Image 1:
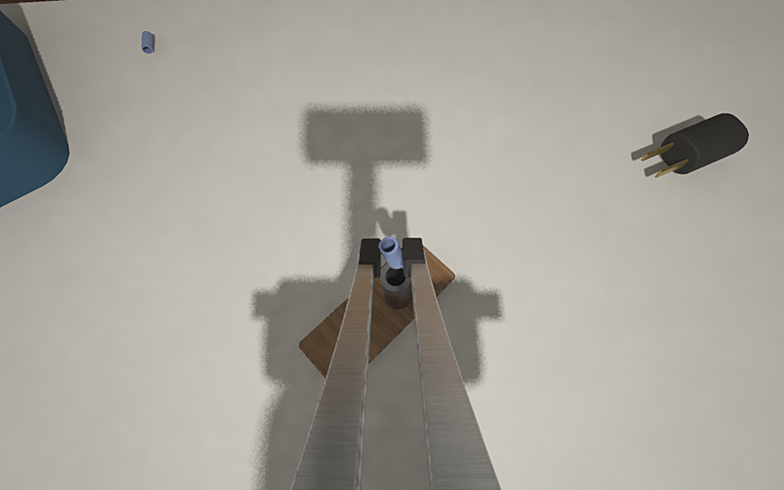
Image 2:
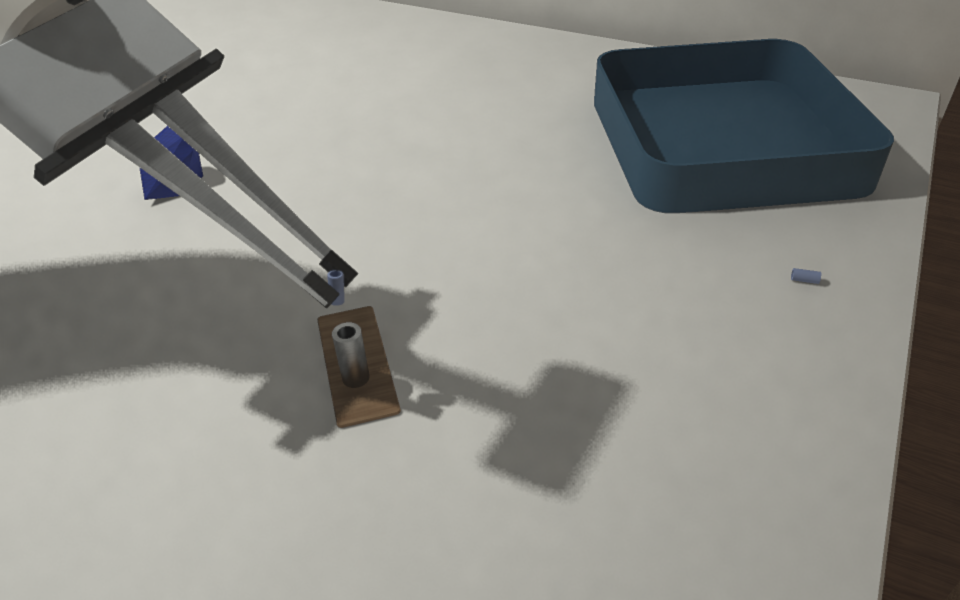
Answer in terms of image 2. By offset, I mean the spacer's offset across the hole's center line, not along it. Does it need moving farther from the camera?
Yes.
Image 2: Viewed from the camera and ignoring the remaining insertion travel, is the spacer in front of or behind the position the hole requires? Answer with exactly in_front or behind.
in_front
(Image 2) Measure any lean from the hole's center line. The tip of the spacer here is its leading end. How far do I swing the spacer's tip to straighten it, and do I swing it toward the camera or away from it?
7°, away from the camera
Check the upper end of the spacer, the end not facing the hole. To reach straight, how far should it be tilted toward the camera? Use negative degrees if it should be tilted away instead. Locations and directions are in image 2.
7°
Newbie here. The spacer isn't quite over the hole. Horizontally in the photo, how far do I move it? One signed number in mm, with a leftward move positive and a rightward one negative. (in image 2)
-1.5 mm
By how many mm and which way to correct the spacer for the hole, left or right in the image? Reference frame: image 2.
1.5 mm right
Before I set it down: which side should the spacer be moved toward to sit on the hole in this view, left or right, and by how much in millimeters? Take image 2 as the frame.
Right, 1.5 millimeters
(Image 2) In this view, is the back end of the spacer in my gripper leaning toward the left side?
No
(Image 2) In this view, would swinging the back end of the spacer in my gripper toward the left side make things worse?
No
